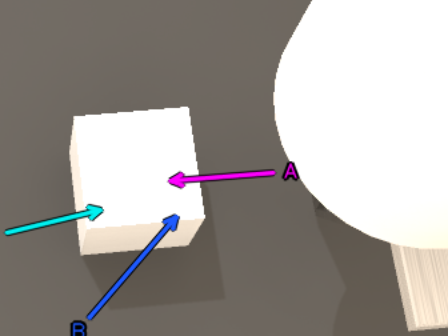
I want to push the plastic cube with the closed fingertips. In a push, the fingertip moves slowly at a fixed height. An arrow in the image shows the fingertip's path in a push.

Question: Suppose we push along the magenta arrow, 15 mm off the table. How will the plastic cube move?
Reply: It slides along with almost no turn.
